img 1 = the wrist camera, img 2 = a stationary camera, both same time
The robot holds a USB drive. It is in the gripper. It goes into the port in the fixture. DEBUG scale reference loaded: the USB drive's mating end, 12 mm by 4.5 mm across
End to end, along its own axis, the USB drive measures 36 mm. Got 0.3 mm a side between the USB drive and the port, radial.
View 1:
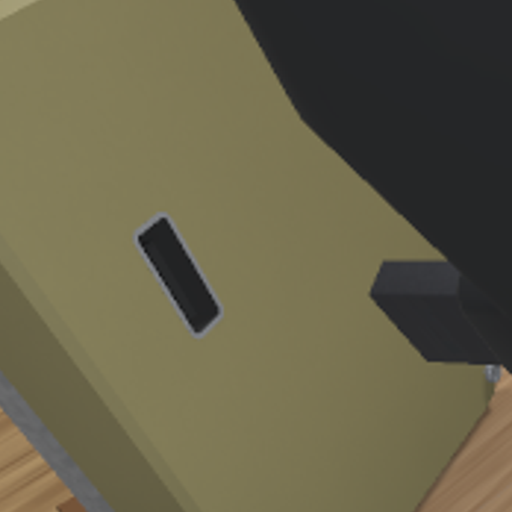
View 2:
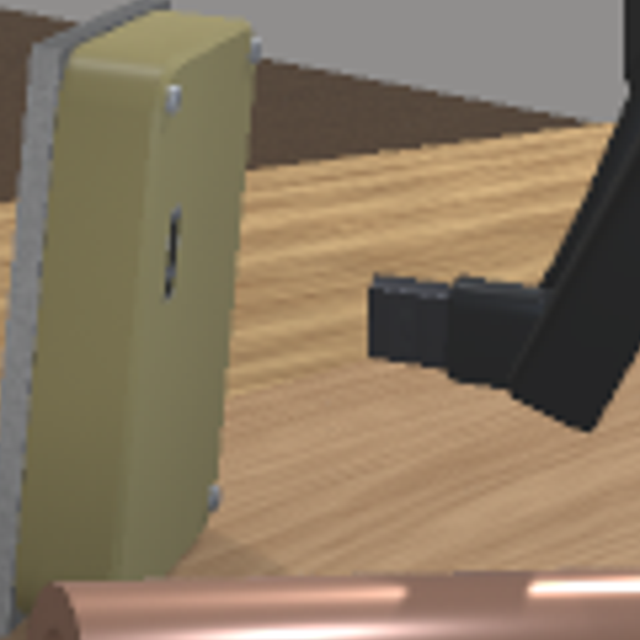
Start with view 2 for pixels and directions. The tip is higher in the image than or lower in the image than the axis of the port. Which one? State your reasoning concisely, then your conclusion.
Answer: Tip at x=371, y=315, port at x=172, y=253
Gap along the axis ≈ 30.3 mm
Pushed straight in, it lands at x=168, y=288
Its miss has a component of 35.2 px down in the image
Scale that way ≈ 6.91 px/mm
Offset = 35.2 / 6.91 = 5.1 mm
So: lower

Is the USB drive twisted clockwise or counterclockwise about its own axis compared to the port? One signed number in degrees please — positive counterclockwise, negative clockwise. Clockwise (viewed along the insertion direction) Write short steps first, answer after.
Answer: Across its tip, its midline runs from x=370, y=350 to x=371, y=279
Matched to the port, that would run from x=366, y=356 to x=375, y=274
So it's rolled about 21° counterclockwise
So: 21

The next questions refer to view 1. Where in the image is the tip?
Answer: x=405, y=313

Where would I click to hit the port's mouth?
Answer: x=180, y=277

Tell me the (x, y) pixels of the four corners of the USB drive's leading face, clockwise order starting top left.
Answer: x=381, y=259, x=439, y=329, x=426, y=362, x=366, y=295

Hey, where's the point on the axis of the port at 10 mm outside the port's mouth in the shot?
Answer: x=243, y=274

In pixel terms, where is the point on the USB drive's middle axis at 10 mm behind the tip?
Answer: x=480, y=315

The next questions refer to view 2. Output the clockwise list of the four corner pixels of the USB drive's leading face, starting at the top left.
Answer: x=375, y=271, x=373, y=342, x=366, y=359, x=368, y=287

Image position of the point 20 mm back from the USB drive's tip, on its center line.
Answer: x=506, y=336

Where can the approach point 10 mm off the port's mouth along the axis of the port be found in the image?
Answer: x=238, y=262

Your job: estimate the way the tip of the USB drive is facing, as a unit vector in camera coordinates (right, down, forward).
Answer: [-0.96, -0.10, 0.24]

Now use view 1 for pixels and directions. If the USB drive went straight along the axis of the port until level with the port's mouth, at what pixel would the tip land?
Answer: x=204, y=315
